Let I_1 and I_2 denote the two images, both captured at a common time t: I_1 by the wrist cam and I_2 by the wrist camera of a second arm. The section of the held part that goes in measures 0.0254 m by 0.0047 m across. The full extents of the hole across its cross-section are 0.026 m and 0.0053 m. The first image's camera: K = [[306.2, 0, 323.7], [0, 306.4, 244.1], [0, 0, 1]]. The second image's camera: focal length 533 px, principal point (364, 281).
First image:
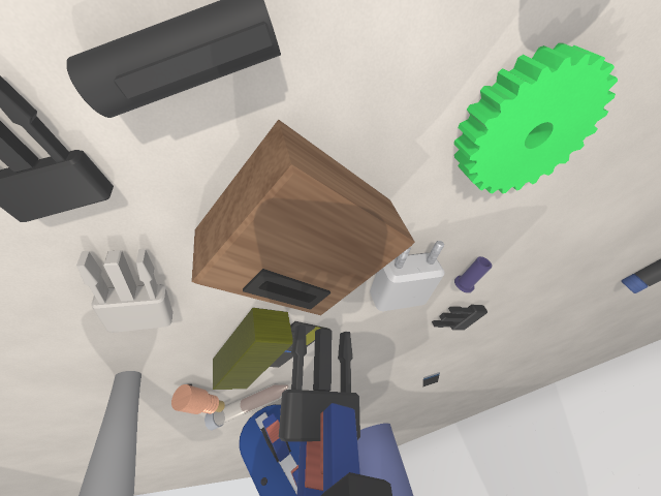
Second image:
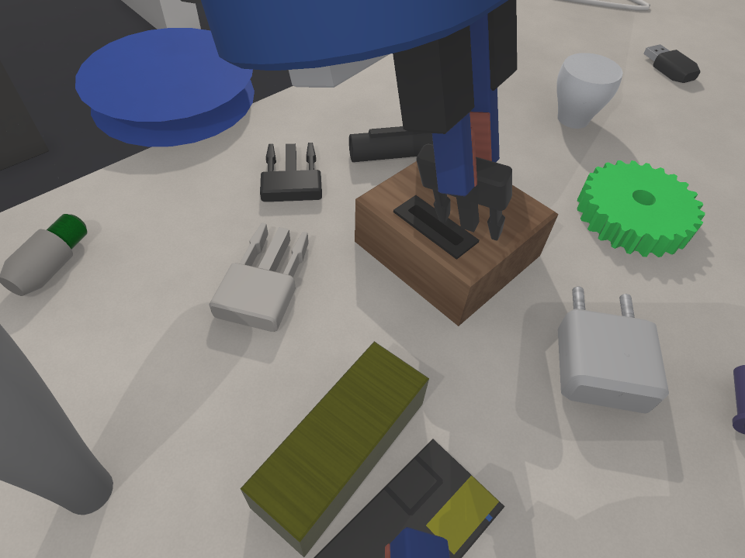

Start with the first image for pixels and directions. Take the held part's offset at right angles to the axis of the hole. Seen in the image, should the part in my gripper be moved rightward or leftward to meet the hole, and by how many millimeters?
Leftward, 9.9 mm

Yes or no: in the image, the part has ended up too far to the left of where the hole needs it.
No

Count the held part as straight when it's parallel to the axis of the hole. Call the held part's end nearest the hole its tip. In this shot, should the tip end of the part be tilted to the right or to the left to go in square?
It should be tilted to the left.

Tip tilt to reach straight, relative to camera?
13° away from the camera.

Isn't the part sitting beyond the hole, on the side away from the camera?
Yes
